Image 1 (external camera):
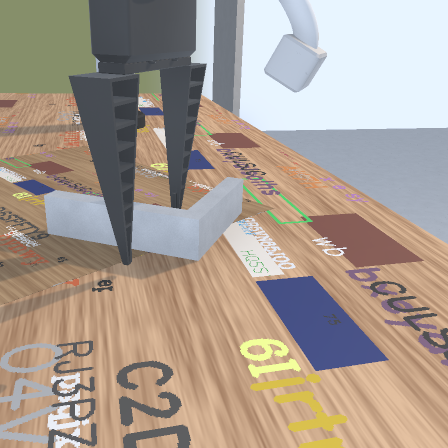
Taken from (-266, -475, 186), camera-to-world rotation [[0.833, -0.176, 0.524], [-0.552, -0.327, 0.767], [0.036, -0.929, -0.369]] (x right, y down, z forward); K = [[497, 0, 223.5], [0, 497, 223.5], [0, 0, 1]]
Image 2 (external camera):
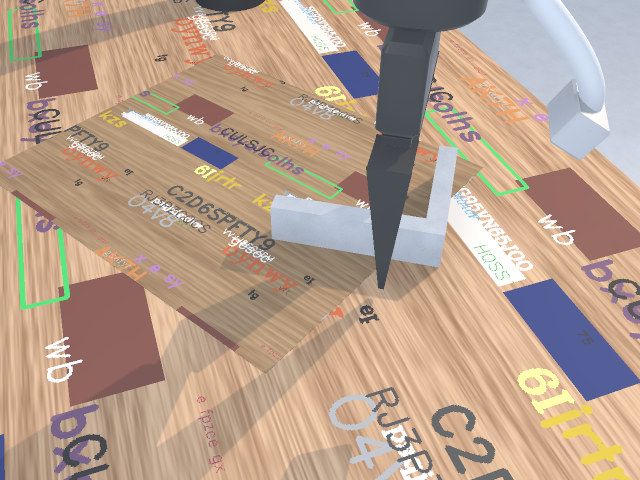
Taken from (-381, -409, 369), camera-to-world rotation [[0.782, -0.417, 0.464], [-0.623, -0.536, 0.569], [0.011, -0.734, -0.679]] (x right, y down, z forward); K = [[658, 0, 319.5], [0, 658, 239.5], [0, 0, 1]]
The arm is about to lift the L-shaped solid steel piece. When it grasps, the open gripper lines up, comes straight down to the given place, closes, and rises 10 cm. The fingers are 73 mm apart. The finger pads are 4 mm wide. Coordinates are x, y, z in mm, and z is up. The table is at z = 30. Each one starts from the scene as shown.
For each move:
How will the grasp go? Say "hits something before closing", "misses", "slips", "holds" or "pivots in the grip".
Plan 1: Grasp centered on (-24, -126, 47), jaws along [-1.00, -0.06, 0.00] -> slips
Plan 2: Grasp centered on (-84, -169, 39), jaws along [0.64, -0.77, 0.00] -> holds
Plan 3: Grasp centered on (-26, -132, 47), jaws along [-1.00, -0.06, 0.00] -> slips
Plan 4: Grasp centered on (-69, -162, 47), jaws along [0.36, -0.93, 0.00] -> pivots in the grip
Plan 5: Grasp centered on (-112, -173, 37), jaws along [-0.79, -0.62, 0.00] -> holds
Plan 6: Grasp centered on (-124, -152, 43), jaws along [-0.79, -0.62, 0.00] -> holds
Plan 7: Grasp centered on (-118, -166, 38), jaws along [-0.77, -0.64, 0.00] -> holds
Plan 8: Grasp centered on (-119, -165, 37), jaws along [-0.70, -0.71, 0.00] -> holds
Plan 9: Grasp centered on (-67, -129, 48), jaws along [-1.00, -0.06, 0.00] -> hits something before closing
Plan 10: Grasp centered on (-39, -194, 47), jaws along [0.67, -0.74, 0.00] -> hits something before closing
